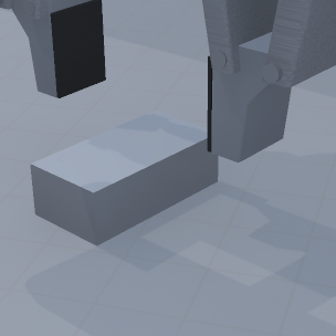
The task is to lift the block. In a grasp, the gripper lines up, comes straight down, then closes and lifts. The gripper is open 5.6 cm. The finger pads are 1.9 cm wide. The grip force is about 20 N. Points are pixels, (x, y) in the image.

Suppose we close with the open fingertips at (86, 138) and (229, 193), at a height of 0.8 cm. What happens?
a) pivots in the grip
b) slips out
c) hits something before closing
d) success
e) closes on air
d
